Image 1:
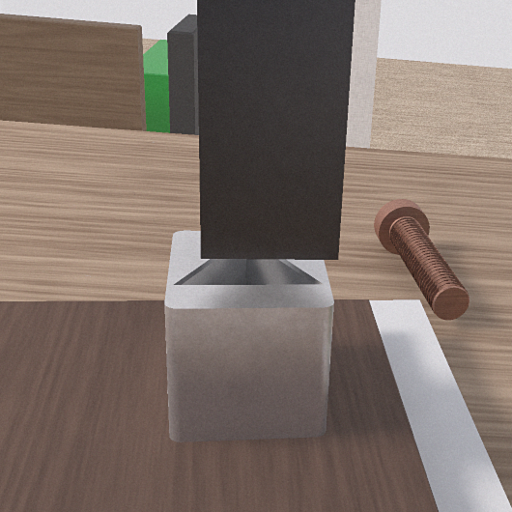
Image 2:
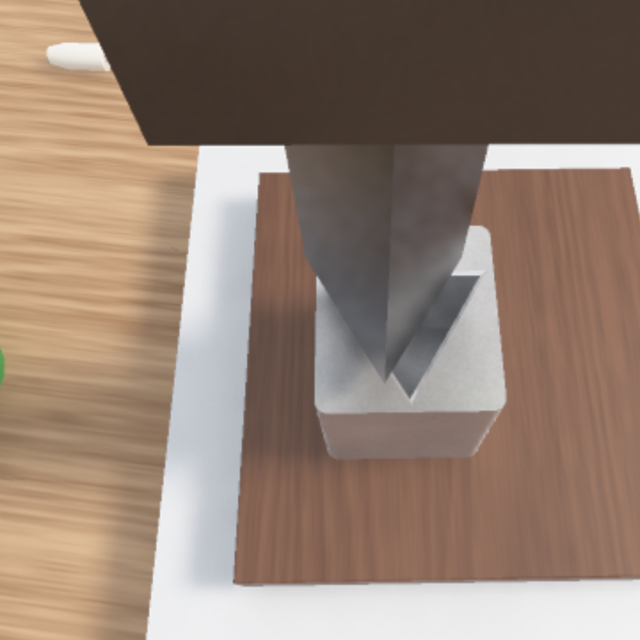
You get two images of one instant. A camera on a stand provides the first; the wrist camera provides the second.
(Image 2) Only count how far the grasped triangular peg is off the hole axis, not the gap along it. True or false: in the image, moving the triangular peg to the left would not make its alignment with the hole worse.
False
